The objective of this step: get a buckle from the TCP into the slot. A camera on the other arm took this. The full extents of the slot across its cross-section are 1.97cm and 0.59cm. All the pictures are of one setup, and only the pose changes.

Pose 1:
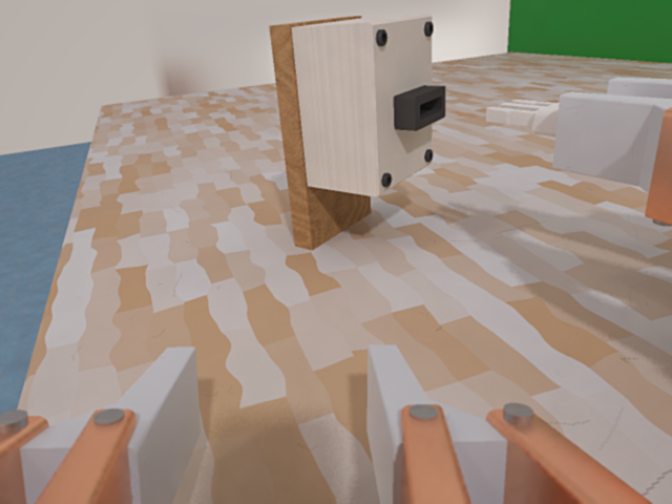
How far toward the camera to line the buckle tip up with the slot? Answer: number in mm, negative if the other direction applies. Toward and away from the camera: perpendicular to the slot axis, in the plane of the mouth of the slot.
-6

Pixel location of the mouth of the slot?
(431, 107)

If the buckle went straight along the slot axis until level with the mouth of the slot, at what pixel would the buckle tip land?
(424, 107)

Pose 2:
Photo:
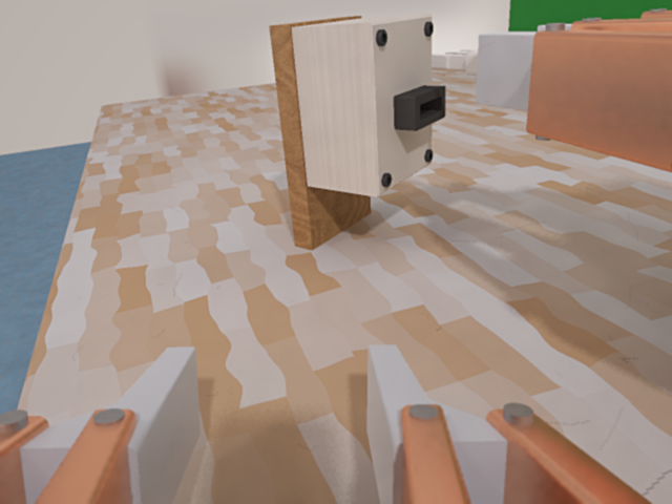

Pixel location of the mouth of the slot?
(431, 107)

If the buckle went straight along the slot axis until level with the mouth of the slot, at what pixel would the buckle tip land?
(438, 58)

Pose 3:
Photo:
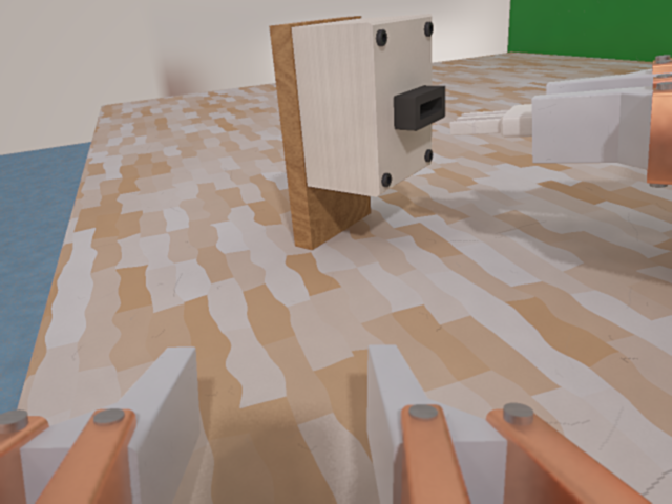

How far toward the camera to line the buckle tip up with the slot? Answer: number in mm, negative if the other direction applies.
1

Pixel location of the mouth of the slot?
(431, 107)

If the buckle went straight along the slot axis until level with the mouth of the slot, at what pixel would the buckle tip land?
(431, 122)

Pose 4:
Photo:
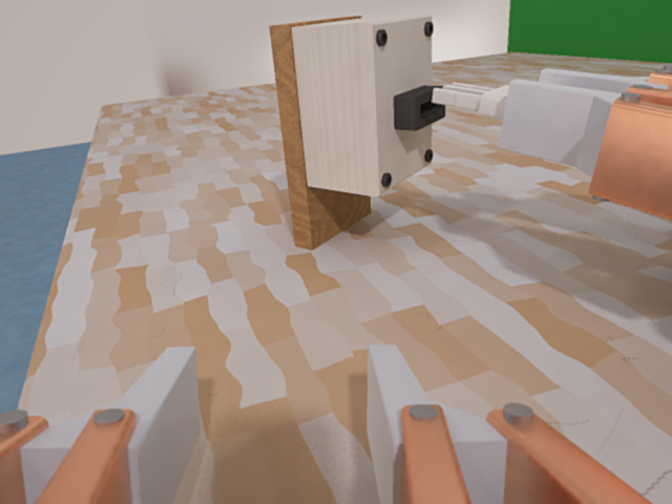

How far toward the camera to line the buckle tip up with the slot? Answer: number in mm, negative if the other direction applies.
-5

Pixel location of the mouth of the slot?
(431, 107)

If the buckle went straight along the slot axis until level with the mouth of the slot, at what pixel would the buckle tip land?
(426, 91)

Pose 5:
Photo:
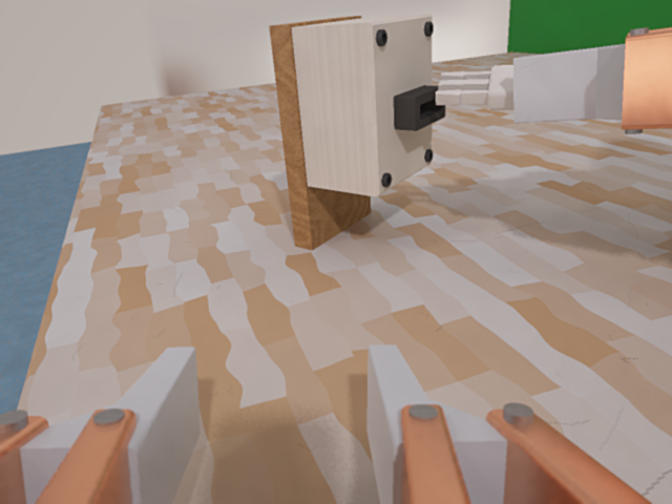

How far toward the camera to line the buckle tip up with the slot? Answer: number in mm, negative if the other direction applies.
-1

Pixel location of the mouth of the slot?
(431, 107)

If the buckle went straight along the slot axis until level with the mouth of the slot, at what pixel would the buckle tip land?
(431, 88)
